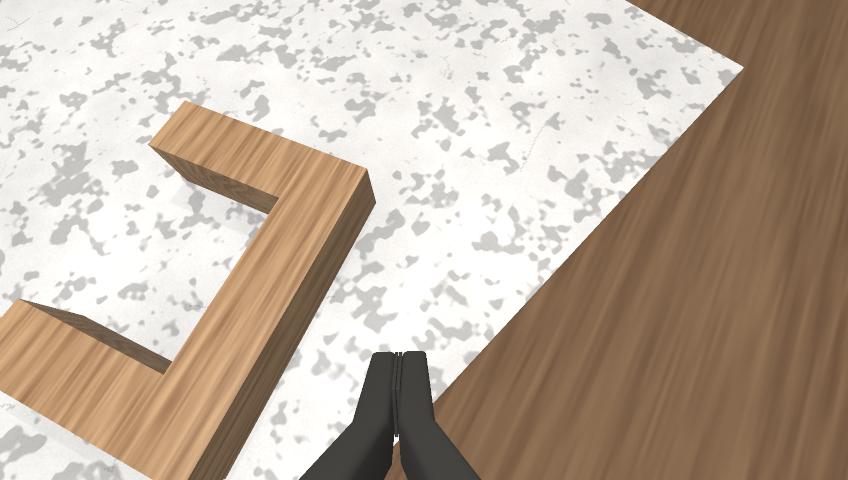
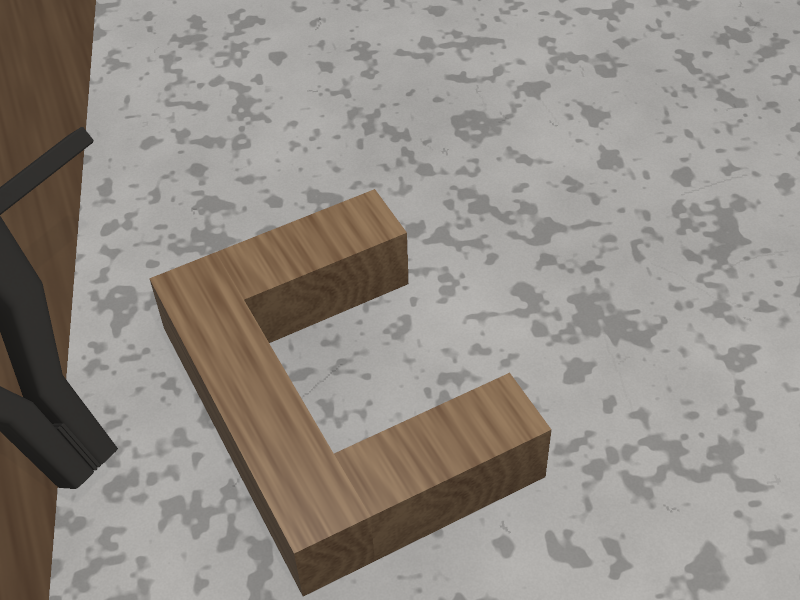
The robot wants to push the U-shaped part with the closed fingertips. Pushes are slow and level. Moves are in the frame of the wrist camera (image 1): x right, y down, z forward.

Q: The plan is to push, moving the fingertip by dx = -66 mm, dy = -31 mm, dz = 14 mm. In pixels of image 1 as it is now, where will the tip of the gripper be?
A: [223, 278]

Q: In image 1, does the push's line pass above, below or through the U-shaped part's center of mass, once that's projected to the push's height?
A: Through it

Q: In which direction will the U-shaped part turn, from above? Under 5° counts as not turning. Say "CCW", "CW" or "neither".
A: neither

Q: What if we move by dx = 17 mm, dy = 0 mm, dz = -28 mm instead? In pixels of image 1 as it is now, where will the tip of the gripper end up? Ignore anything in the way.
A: [457, 410]

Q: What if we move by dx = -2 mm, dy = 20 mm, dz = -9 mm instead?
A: [392, 450]
